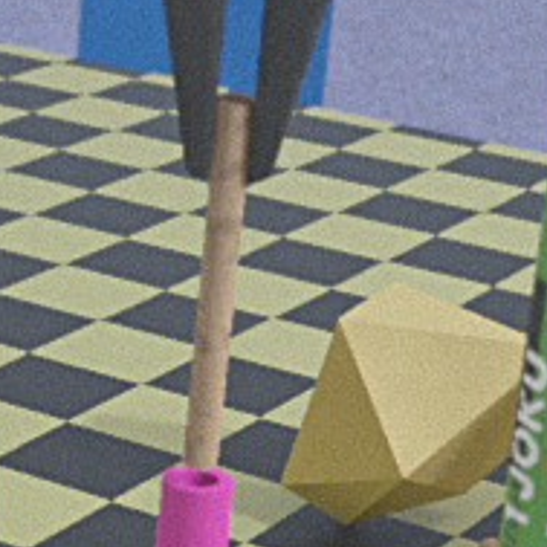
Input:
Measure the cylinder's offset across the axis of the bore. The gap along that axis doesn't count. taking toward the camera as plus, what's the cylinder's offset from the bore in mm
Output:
+2.2 mm
